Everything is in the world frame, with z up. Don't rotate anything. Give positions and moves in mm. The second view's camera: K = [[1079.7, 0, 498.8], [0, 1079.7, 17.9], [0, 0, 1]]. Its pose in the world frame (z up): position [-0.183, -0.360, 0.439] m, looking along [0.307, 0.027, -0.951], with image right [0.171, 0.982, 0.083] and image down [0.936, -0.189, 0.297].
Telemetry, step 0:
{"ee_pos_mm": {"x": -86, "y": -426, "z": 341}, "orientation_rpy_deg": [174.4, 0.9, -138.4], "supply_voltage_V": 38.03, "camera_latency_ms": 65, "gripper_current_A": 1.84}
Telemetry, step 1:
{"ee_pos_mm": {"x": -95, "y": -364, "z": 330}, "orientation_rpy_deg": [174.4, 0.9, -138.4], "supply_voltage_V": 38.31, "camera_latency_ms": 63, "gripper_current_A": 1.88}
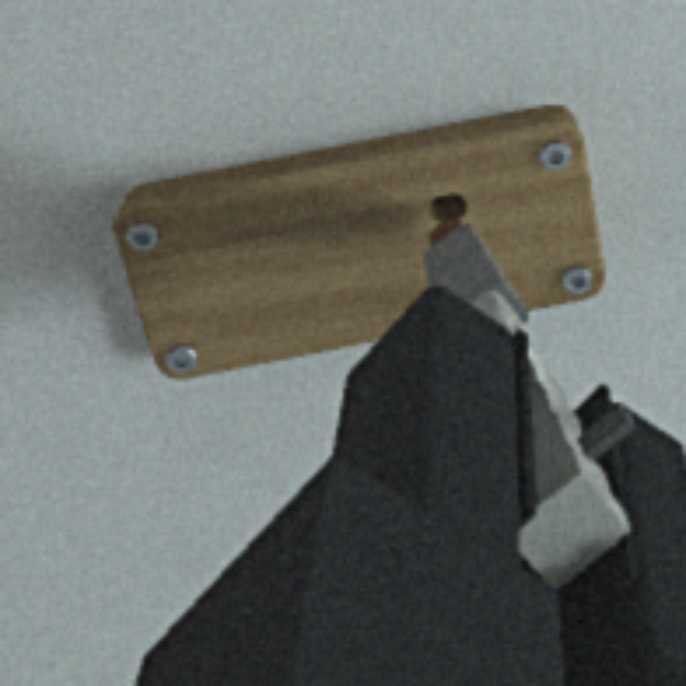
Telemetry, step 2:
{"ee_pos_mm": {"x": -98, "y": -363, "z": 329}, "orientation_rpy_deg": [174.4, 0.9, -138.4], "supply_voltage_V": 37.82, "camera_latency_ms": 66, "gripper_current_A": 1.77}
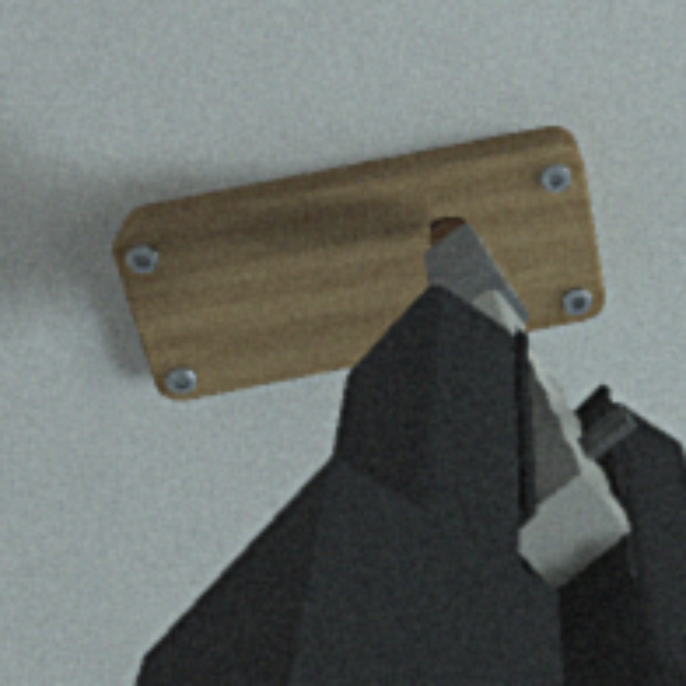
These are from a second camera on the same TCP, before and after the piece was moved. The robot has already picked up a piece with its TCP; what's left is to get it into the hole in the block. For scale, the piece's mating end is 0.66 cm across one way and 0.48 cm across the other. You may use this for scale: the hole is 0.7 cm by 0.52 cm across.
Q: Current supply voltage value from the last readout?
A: 37.82 V
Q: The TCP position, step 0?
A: {"x": -86, "y": -426, "z": 341}
